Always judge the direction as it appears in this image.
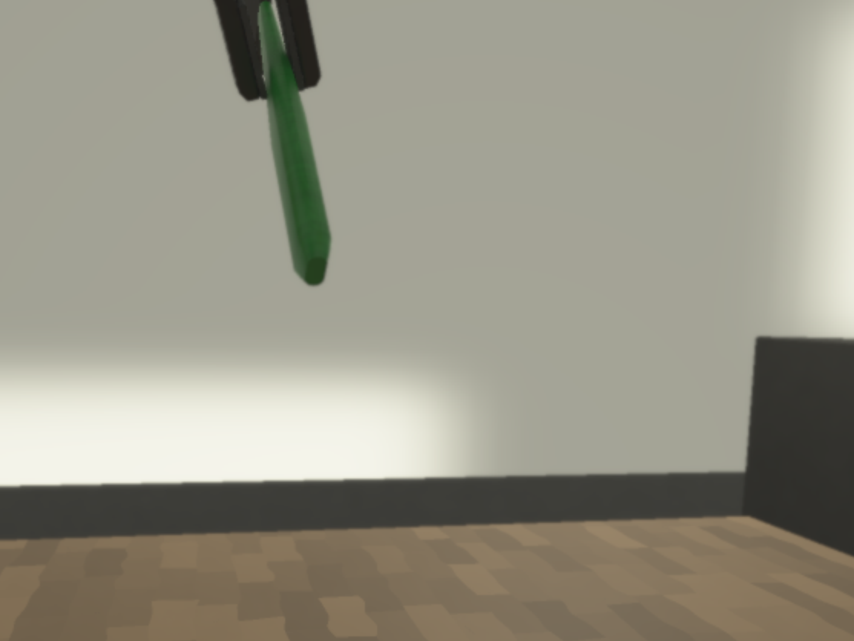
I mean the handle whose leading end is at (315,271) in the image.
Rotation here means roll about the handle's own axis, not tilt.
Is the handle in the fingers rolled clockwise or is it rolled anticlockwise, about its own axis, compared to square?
clockwise
